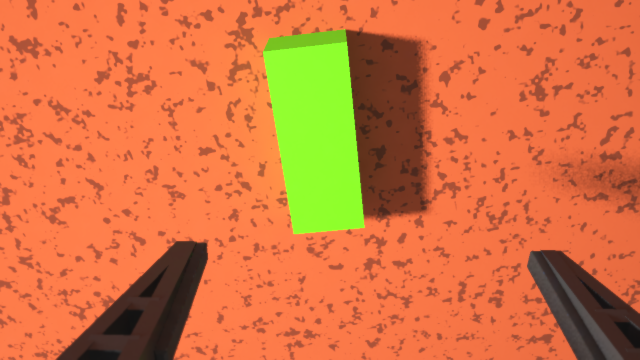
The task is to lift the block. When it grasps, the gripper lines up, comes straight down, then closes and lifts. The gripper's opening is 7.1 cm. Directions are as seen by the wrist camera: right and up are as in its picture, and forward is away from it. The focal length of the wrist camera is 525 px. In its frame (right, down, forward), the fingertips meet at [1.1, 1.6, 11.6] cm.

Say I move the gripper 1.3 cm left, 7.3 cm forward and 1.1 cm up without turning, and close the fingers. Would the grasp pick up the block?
Yes

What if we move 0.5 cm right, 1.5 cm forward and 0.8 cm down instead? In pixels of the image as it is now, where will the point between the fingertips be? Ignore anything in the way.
[382, 276]

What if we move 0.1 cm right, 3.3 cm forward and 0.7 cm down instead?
[360, 263]

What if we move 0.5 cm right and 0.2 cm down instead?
[388, 263]

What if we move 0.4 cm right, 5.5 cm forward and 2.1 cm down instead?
[364, 294]

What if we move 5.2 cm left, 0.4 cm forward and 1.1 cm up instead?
[139, 202]

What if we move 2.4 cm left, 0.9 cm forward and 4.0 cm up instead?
[262, 80]

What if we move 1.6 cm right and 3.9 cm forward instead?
[410, 235]
